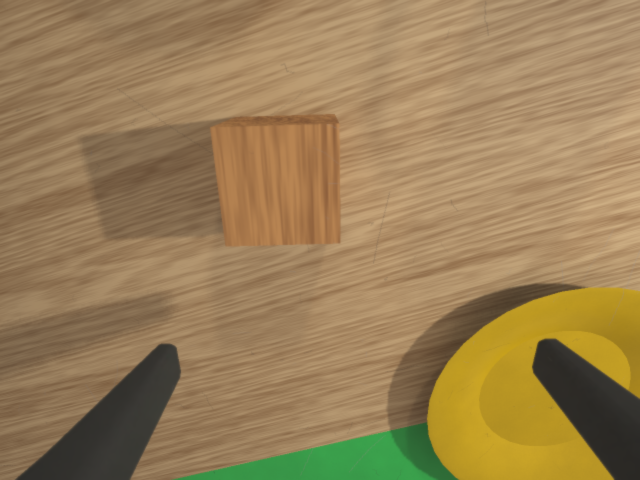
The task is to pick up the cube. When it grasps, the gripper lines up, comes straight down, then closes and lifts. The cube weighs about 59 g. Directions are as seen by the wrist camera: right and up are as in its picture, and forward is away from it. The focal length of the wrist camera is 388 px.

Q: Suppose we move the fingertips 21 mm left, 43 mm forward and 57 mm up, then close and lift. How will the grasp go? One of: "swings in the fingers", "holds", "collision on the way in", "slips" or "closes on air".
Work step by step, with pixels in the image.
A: Open fingertips: [166, 185] and [424, 181]
Their height above the table: 35 mm
Way in: clear.
The fingers overlap it by 11 mm from their tips.
Width at the pads: 46 mm
Once gripped, the pads press on it head-on.
Weight: about 59 g
Center of mass: [284, 175], 1 mm horizontally from the middle of where it's gripped
The pads can hold that.
Answer: holds
